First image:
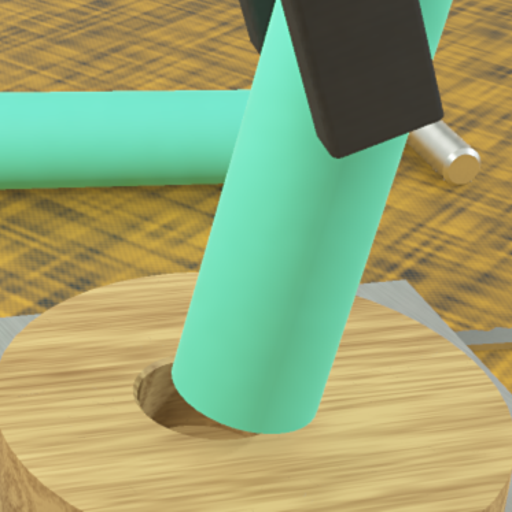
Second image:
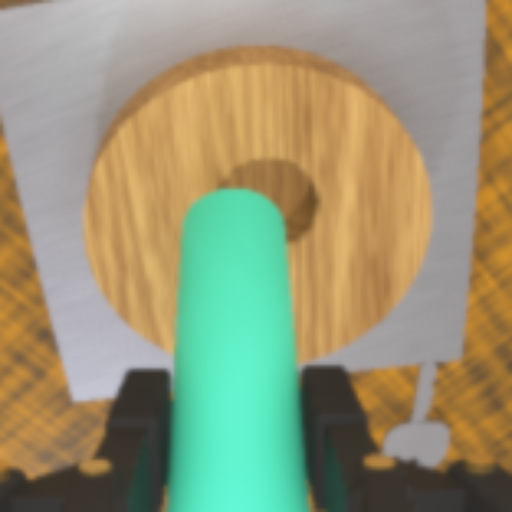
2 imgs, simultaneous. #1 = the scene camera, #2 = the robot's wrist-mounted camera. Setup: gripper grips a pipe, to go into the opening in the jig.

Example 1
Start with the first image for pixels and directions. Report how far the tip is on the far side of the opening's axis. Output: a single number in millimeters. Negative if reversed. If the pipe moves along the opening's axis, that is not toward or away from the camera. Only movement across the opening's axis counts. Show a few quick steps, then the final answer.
The first image: tip at [244, 387], opening at [211, 394]
The second image: tip at [233, 230], opening at [267, 207]
Let g be the gap along the axis, d the offset away from the first image's camera, and s the offset to the right in the first image
s ≈ 6.0 mm
In the first image it looks 1.9 mm out along the axis: 0.84 g + 0.53 d - 0.01 s = 1.9
In the second image it looks -10.2 mm across the axis (right is positive): 0.85 d - 0.52 s = -10.2
Solving: g = 7.6 mm, d = -8.3 mm
Final answer: -8.3

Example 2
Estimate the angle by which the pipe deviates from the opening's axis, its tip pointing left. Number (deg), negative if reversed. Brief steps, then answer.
Tip at [244, 387]
30 mm back along its center line: [288, 245]
If it were straight, that would be at [262, 239]
The difference has a component of 26.7 px right
At about 5.79 px/mm, that's 26.7 / 5.79 = 4.6 mm
Its back end leans asin(4.6 / 30) = 9° that way, so its tip points left
Final answer: +9

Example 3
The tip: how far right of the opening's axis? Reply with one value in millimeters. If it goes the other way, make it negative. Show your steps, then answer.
Tip at [244, 387], opening at [211, 394]
Gap along the axis ≈ 7.5 mm
Pushed straight in, it lands at [240, 422]
Its miss has a component of 32.5 px right
Scale that way ≈ 5.43 px/mm
Offset = 32.5 / 5.43 = 6.0 mm
Final answer: +6.0

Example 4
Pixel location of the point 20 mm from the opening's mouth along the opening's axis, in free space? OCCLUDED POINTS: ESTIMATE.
[221, 301]

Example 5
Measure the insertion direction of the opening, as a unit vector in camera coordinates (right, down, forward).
[-0.08, 0.92, 0.38]

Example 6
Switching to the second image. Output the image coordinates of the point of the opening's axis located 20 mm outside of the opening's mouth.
[275, 242]

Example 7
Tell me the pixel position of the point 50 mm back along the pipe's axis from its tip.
[235, 365]

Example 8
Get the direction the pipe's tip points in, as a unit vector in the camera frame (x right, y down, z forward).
[-0.02, -0.76, 0.65]

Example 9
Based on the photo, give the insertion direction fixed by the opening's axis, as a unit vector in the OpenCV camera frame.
[-0.07, -0.65, 0.75]

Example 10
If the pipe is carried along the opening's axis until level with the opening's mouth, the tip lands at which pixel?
[231, 217]

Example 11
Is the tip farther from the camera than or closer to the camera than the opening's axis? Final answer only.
farther
